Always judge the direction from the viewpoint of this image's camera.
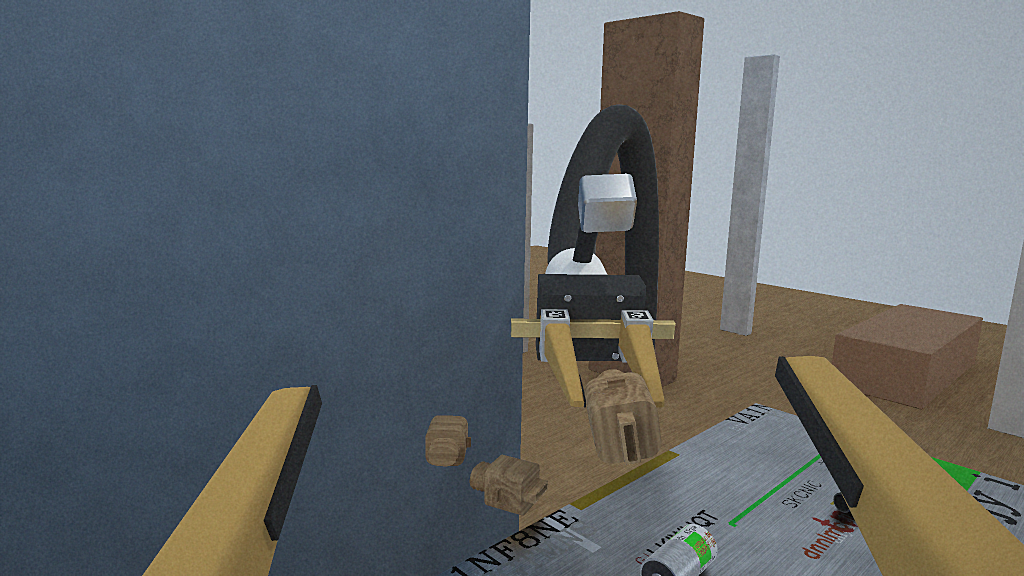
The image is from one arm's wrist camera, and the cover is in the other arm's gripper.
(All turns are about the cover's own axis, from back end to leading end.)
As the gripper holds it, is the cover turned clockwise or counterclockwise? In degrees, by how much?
Counterclockwise, 11.5°
